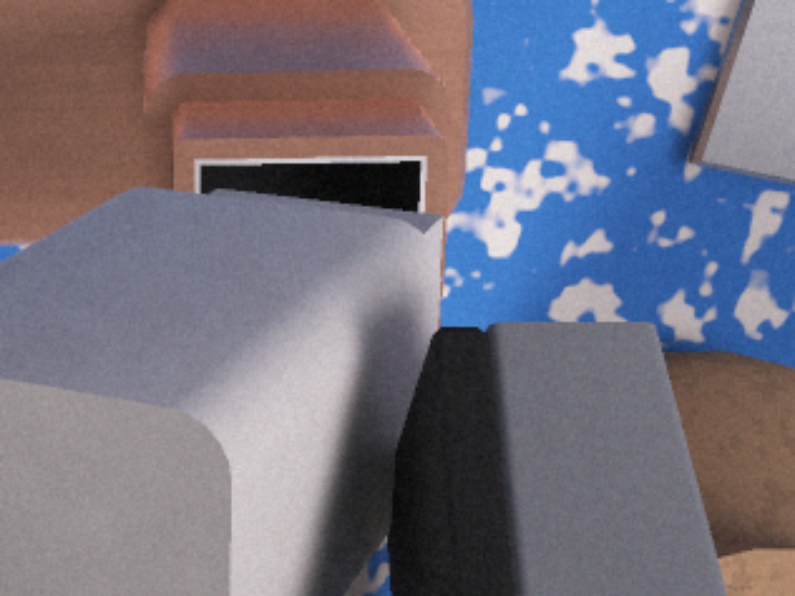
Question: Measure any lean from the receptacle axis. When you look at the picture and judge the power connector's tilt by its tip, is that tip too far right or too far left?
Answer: The tip is too far right.
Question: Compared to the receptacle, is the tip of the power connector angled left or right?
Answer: Right.
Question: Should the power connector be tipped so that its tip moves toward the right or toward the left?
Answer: Its tip should move toward the left.
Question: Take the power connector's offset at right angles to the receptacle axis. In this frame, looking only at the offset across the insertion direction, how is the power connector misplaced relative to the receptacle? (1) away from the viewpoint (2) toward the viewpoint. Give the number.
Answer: 2
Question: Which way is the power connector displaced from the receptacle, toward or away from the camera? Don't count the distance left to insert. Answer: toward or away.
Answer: toward
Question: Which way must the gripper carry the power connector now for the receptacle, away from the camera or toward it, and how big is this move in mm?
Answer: Away from the camera, 1.2 mm.
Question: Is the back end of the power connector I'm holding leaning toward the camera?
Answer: Yes.
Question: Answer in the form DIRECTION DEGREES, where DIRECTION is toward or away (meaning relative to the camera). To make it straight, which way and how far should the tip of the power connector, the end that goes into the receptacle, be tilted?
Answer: toward 8
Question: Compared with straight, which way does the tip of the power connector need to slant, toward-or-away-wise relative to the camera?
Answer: Toward the camera
